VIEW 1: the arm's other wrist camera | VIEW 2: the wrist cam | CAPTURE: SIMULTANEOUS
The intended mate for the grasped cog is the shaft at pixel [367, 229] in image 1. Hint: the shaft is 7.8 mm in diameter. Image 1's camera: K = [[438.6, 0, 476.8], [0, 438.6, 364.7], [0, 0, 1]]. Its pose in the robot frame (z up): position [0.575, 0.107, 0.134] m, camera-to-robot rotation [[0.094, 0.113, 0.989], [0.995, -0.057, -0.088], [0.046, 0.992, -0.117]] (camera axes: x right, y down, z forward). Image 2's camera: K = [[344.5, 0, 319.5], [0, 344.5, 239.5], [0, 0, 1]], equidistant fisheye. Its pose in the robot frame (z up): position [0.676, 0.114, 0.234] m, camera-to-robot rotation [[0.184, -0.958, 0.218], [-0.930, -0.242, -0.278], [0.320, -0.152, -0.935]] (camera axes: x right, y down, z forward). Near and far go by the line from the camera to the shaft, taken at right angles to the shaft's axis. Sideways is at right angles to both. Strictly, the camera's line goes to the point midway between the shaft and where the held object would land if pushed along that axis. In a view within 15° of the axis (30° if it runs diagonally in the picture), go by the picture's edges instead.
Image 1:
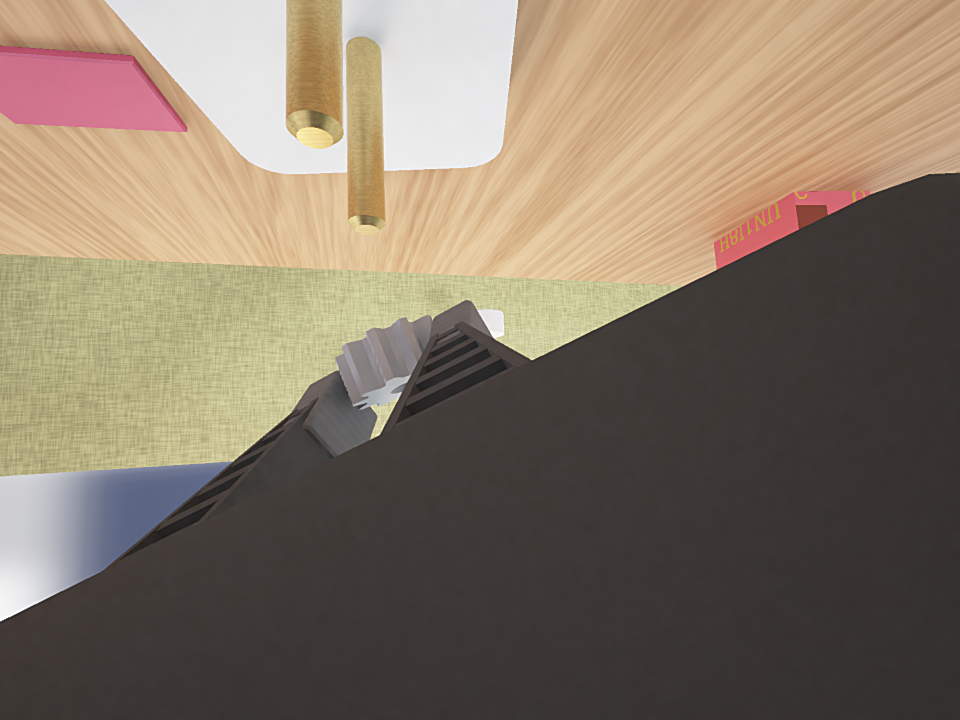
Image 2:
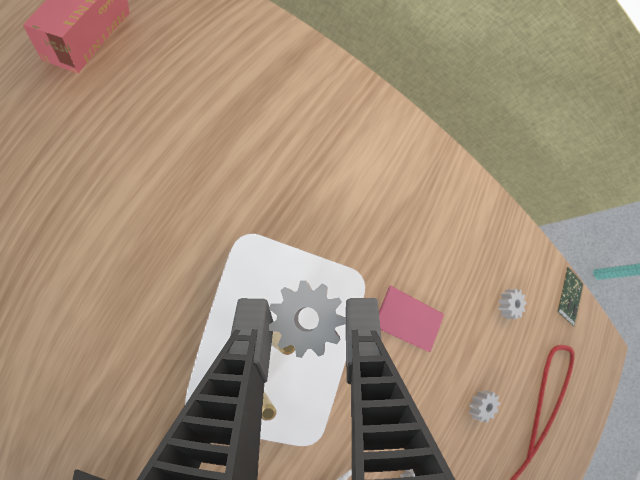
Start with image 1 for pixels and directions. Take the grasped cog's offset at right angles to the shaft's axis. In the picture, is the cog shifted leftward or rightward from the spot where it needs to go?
It's shifted rightward.

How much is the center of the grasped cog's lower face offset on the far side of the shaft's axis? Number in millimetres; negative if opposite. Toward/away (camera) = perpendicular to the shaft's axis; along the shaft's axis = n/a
13

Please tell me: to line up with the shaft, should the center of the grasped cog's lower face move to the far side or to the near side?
Near side

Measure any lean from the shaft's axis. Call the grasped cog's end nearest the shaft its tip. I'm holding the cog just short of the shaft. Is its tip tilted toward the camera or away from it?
Away from the camera.

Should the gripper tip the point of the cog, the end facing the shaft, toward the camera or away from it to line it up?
Toward the camera

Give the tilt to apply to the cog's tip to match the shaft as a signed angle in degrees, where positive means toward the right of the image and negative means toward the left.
+20°

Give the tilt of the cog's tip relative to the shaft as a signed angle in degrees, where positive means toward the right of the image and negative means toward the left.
-20°
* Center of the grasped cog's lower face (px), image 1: [388, 341]
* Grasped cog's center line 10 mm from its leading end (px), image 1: [404, 380]
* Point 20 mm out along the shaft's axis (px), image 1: [368, 322]
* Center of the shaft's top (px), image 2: [288, 346]
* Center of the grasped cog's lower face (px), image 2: [309, 318]
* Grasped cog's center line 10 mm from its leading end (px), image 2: [306, 319]
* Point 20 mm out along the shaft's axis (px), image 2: [301, 354]
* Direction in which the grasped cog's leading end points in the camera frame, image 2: [0.05, 0.19, 0.98]
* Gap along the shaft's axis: 22 mm
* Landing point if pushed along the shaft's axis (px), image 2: [294, 314]
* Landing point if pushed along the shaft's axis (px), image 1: [386, 253]

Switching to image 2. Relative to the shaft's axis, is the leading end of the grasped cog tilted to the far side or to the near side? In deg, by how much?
Far side, 21°

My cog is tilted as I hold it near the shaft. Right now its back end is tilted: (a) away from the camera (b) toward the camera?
b
